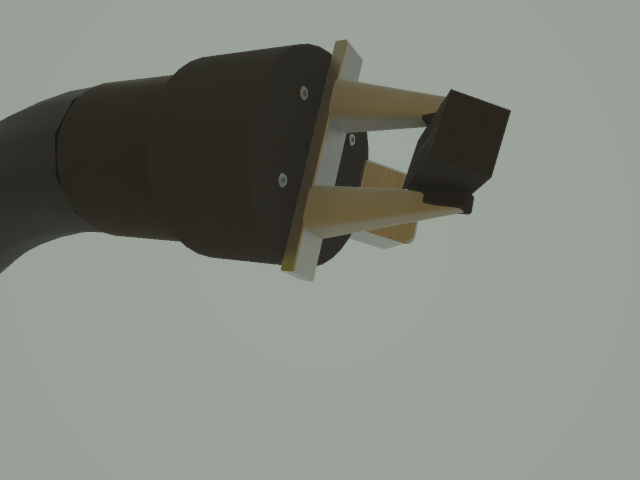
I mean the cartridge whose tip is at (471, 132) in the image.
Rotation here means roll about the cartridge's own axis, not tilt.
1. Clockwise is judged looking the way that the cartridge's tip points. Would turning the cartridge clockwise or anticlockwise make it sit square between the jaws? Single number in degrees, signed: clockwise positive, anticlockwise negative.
7
